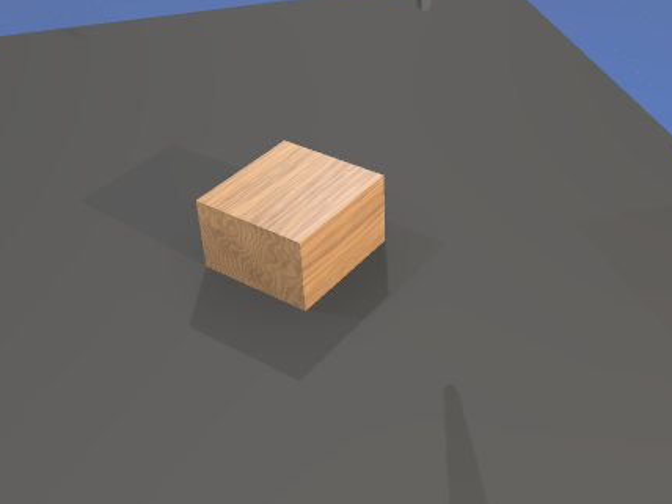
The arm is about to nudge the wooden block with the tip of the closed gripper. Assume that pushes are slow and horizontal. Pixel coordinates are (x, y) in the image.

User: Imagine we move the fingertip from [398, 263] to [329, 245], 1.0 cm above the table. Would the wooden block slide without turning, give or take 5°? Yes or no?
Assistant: Yes
